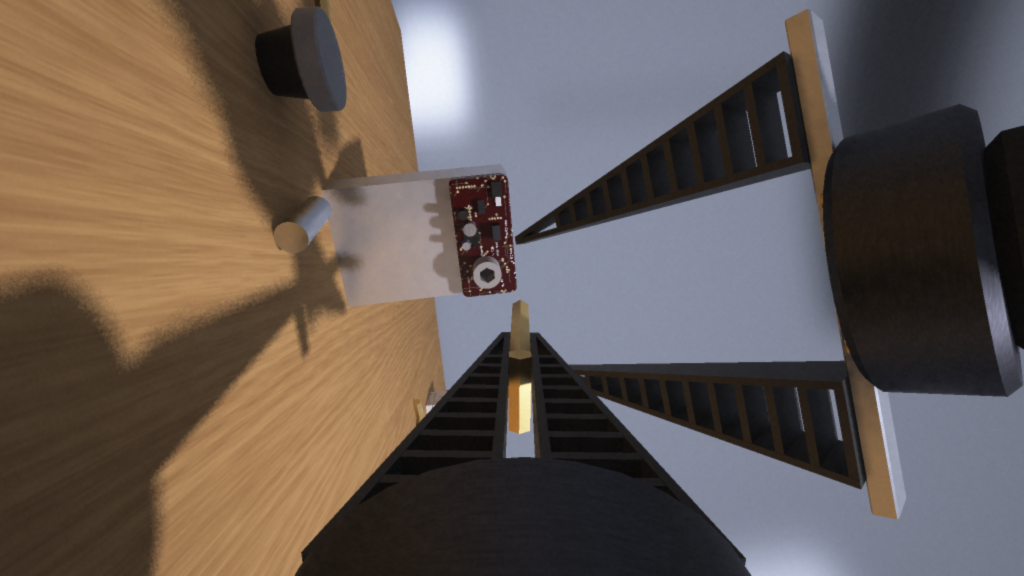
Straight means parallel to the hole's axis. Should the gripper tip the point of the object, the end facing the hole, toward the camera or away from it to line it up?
Toward the camera
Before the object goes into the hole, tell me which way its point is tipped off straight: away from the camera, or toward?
Away
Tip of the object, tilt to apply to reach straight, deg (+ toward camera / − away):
8°
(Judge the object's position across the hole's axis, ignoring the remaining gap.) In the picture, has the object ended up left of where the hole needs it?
No
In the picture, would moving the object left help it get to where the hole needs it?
Yes
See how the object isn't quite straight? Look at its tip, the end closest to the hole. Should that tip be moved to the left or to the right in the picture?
Left
